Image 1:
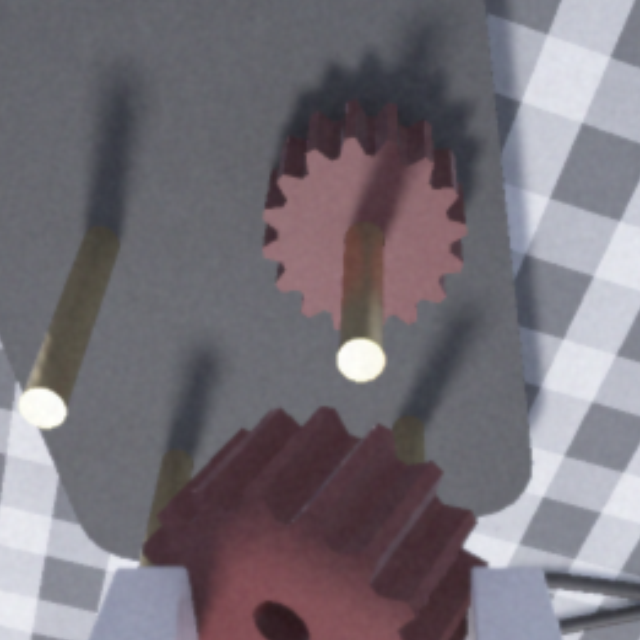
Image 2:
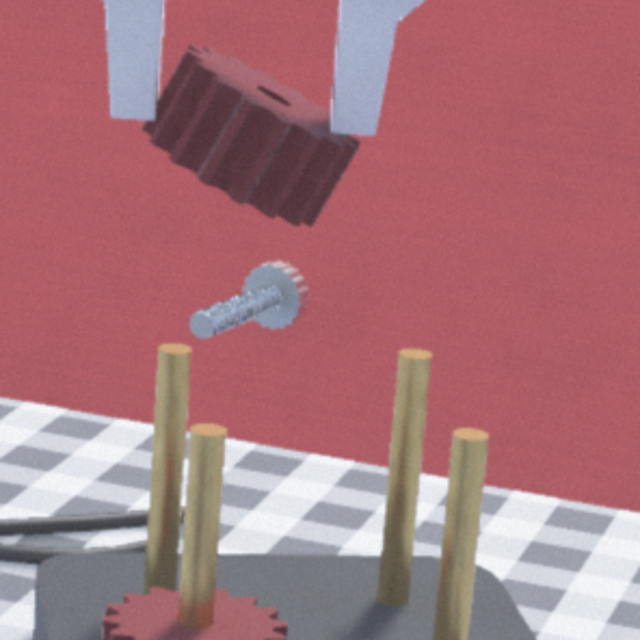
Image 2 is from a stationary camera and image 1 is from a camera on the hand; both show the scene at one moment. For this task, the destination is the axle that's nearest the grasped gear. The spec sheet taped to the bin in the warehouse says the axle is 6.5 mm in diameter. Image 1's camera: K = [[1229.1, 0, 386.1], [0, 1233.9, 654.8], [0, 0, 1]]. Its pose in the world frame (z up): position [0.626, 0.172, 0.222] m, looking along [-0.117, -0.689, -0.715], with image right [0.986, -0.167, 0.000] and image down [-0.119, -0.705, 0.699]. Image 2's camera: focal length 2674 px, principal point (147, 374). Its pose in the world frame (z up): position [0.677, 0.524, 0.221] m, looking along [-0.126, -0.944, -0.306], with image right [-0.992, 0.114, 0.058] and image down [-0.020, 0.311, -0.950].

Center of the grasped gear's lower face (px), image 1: (349, 539)
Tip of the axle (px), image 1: (361, 360)
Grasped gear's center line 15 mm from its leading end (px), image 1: (283, 623)
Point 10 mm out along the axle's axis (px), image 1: (359, 399)
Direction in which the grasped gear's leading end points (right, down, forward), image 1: [0.43, -0.64, 0.64]
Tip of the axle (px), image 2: (208, 429)
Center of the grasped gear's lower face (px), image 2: (228, 174)
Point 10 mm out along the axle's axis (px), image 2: (212, 376)
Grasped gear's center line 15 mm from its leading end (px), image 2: (272, 98)
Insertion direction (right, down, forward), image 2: [-0.06, 0.95, 0.31]
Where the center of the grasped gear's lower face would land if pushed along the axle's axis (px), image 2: (210, 441)
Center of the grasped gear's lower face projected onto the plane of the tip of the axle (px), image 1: (356, 319)

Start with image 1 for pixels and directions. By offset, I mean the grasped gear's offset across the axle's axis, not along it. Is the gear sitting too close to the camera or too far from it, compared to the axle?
Too close

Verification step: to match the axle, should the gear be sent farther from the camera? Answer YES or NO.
YES

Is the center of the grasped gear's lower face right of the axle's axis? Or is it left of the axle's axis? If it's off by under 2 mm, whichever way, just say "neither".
neither

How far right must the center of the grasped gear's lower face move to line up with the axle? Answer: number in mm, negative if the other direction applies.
0.8

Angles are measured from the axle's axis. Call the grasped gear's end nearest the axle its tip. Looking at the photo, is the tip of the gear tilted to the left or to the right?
To the right.

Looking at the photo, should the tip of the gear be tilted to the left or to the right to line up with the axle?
To the left.

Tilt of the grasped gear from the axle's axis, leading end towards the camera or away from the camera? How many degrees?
Towards, 2 degrees

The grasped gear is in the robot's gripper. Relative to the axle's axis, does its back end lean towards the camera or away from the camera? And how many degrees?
Away, 2 degrees
